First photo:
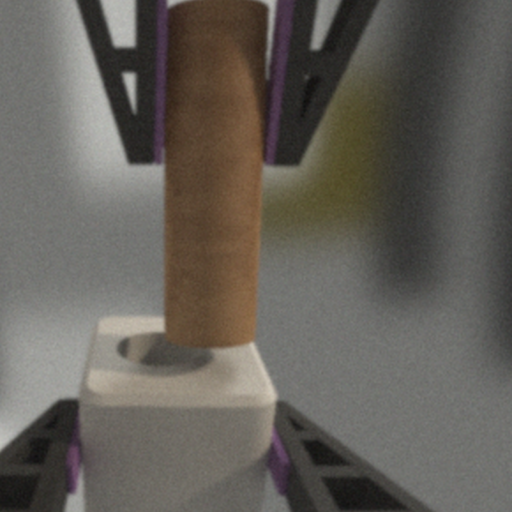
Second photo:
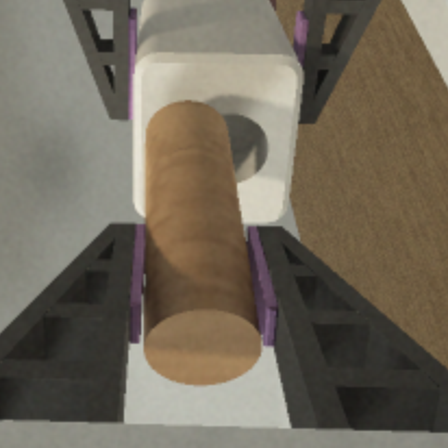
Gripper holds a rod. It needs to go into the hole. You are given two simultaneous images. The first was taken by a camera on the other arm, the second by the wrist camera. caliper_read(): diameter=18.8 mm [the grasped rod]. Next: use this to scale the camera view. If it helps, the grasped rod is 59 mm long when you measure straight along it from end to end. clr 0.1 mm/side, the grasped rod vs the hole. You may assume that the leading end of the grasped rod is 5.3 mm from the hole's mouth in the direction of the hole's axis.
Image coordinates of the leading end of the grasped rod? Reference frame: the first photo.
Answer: (209, 337)
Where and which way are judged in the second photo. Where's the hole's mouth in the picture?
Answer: (228, 150)
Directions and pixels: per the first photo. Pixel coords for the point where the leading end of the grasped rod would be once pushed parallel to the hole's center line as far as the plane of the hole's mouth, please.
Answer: (208, 360)
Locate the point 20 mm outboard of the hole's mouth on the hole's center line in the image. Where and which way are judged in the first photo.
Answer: (160, 259)
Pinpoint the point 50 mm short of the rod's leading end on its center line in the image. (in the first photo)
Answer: (214, 71)
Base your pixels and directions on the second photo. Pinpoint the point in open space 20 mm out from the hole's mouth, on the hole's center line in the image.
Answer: (235, 193)
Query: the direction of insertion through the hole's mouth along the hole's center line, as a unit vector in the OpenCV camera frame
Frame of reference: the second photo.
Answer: [0.03, -0.46, 0.89]
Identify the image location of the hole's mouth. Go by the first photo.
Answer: (158, 347)
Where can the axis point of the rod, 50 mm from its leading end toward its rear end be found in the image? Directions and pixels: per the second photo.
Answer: (199, 304)
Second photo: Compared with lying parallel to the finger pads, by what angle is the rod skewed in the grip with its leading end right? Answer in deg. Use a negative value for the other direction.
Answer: -1.4
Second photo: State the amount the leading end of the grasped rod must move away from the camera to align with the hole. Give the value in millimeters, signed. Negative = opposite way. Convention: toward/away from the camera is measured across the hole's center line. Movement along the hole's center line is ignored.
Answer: 7.8
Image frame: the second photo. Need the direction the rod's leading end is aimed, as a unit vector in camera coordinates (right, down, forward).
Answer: [0.00, -0.58, 0.81]
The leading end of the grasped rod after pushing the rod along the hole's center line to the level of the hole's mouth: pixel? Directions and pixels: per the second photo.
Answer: (185, 125)
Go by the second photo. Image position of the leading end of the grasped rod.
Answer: (186, 135)
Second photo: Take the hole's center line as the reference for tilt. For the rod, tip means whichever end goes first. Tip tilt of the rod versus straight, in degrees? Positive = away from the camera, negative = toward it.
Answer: -8.5°
